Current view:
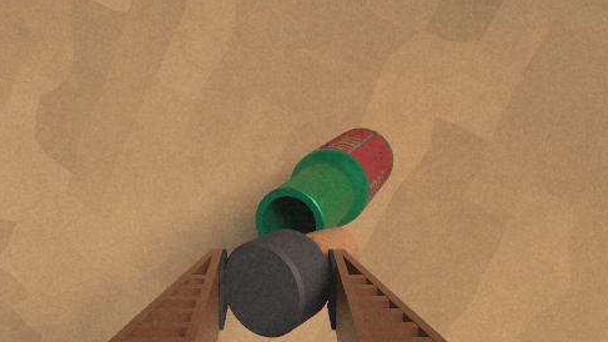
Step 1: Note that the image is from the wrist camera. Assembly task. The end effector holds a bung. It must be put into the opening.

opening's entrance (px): (288, 223)
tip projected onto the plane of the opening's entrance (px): (344, 240)

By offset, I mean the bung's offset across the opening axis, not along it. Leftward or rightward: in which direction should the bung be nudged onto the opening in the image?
Leftward
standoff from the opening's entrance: 9 mm

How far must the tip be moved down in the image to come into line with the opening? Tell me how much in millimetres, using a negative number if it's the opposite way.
-4
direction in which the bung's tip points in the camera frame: [0.54, -0.13, 0.83]
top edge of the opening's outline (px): (288, 196)

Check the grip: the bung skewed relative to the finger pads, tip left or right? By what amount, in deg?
right, 32 degrees

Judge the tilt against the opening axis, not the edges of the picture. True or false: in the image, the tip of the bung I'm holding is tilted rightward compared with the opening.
True
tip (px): (338, 248)

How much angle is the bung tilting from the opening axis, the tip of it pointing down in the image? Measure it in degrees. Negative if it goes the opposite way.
2

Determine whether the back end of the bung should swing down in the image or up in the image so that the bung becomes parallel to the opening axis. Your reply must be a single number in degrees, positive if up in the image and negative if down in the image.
-2
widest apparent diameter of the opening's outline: 56 px
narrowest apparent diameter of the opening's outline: 51 px
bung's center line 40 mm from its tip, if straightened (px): (303, 296)
